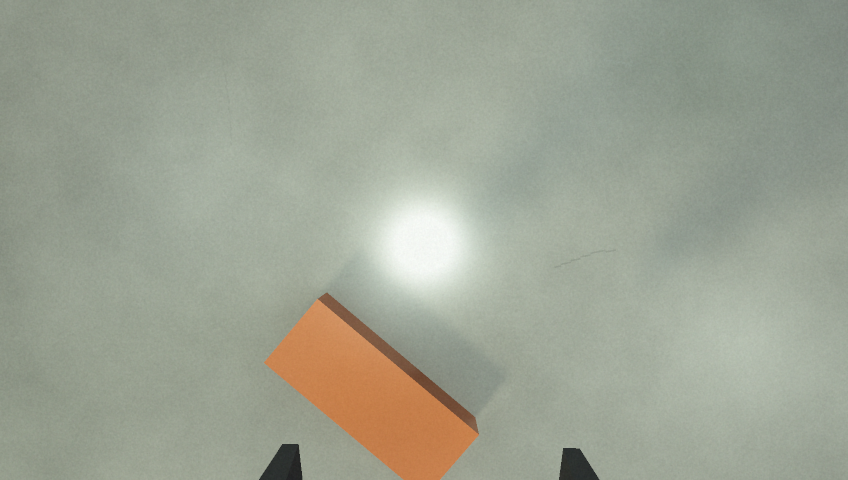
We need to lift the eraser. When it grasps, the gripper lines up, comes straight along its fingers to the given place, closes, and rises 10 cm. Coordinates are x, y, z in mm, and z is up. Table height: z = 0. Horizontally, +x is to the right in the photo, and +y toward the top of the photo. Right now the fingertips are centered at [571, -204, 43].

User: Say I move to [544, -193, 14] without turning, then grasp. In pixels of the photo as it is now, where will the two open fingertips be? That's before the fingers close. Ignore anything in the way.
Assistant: [229, 375] and [436, 378]

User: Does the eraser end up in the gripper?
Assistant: No.

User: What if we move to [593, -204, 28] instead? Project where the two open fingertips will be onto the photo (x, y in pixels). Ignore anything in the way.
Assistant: [403, 437] and [635, 440]

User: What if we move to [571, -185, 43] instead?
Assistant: [299, 378] and [560, 381]
